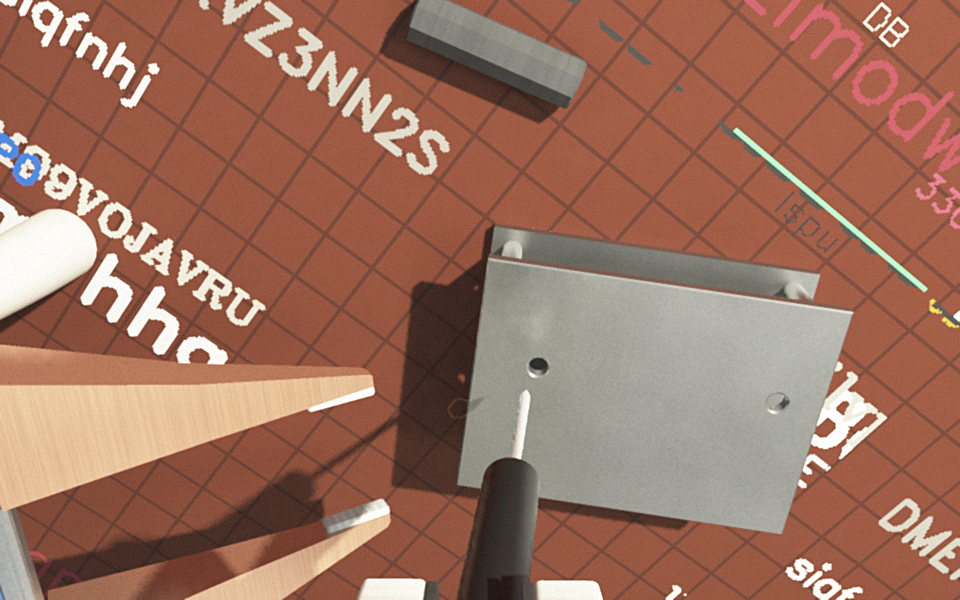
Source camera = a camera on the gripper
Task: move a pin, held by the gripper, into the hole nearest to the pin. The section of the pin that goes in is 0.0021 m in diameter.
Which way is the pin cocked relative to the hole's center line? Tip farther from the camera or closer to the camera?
farther

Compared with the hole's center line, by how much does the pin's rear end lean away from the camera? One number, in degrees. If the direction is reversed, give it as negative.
-2

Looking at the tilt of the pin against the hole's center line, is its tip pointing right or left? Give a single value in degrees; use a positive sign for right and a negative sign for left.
3

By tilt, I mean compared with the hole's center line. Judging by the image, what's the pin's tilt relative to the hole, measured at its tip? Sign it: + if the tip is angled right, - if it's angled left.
3°
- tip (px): [526, 390]
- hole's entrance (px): [538, 367]
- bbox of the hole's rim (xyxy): [528, 358, 548, 376]
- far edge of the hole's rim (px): [538, 376]
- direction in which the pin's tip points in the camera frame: [0.12, -0.33, 0.94]
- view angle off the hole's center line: 26°
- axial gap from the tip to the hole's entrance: 13.1 mm
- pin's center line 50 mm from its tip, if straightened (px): [519, 528]
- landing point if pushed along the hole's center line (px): [527, 364]
